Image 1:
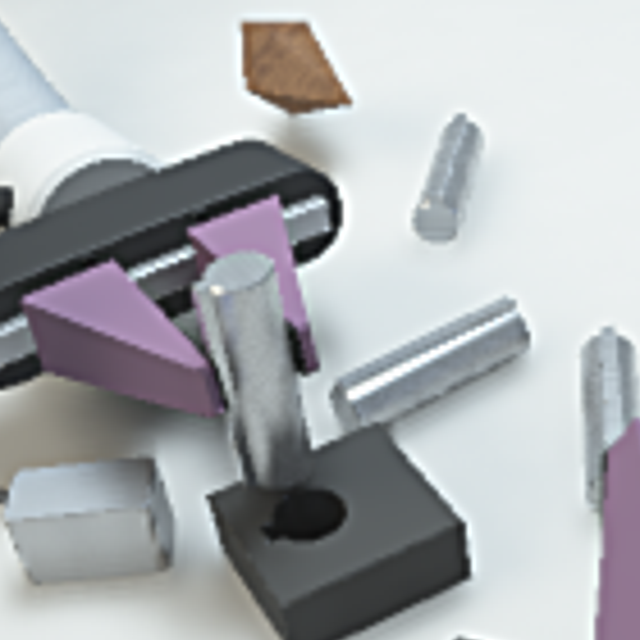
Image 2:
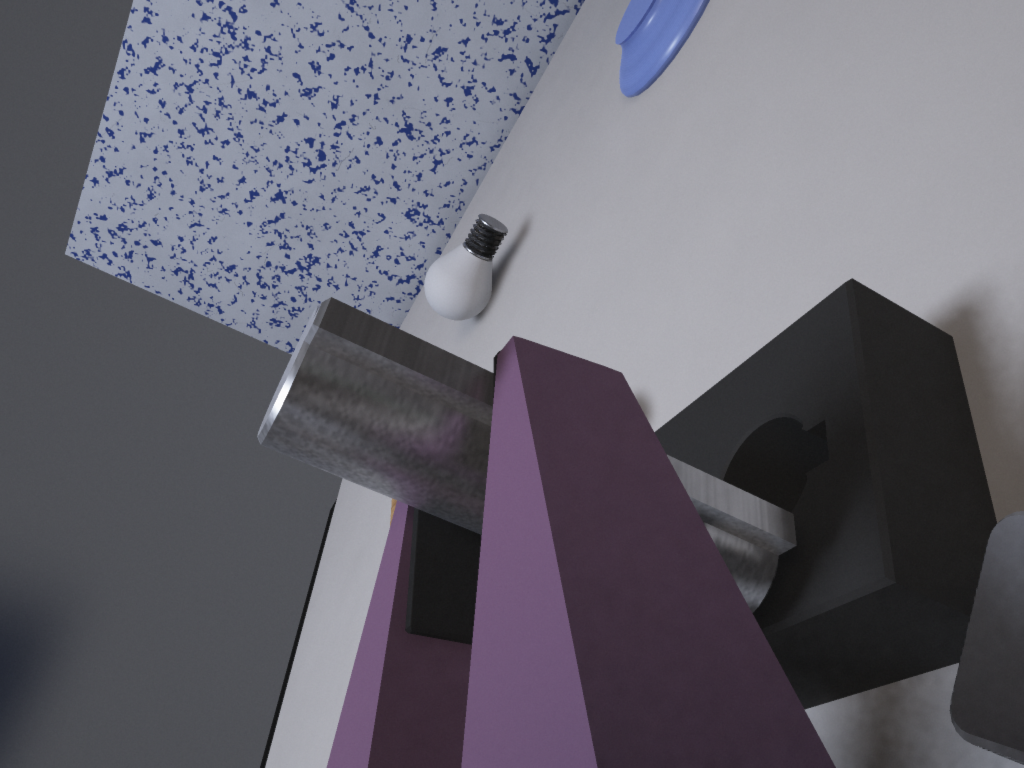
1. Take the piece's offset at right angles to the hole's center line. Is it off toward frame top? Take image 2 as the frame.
No

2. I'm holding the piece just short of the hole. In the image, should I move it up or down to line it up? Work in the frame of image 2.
up

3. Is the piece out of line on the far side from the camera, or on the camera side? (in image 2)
On the camera side, 9.5 mm.

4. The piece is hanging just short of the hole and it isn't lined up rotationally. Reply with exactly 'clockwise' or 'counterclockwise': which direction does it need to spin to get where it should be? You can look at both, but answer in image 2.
clockwise

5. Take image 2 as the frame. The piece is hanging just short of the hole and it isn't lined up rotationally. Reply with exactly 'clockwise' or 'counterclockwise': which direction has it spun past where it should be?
counterclockwise
